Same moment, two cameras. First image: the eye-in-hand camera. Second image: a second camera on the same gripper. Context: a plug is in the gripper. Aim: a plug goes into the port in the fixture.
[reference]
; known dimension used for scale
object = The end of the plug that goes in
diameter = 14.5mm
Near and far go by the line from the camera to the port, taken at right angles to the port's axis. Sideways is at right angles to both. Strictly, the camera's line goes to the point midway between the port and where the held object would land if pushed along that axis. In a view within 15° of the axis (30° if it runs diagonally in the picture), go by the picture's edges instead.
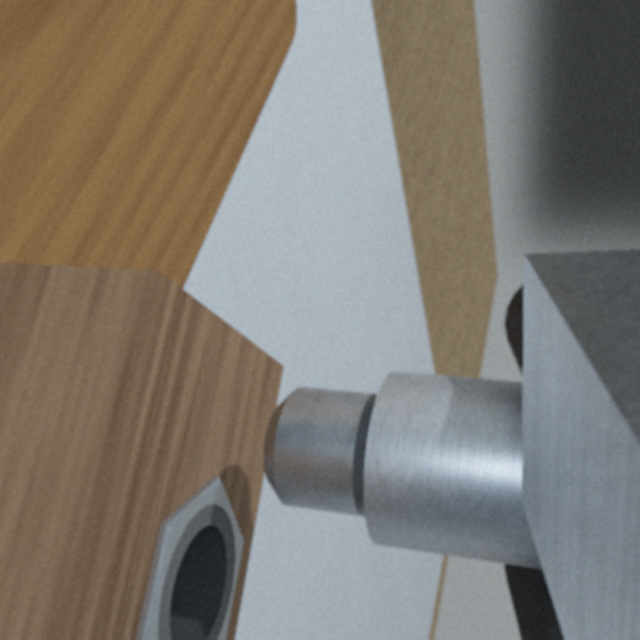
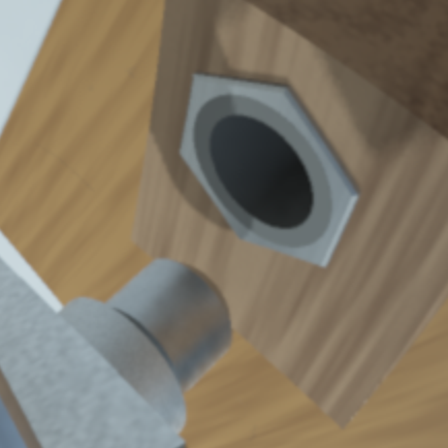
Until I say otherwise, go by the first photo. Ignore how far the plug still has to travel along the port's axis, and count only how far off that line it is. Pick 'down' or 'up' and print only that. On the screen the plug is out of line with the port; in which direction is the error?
up
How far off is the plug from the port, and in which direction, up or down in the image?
18.1 mm up
